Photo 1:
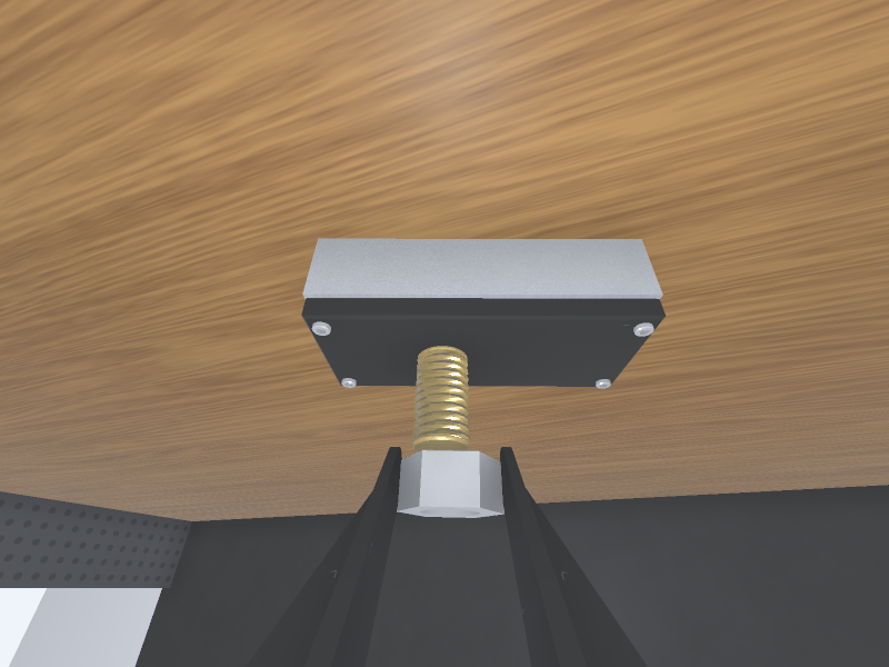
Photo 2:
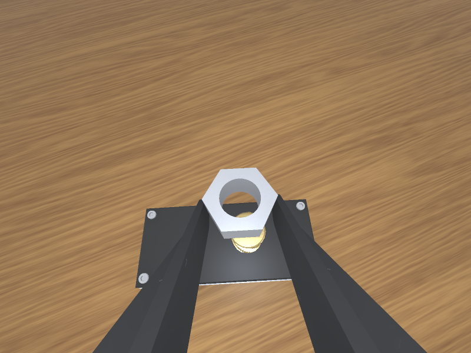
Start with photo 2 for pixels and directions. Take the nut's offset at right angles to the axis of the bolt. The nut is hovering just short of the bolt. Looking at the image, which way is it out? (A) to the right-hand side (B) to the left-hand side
B

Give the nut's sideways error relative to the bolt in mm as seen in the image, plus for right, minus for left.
-3.9 mm

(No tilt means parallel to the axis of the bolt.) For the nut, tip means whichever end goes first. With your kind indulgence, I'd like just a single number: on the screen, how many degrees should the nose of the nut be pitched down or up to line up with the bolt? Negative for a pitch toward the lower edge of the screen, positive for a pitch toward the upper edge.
+3°

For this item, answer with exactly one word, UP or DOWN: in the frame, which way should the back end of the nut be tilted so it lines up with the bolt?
DOWN

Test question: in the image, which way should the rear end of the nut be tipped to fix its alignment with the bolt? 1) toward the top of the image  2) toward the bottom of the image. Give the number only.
2

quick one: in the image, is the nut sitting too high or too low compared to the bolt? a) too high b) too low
a
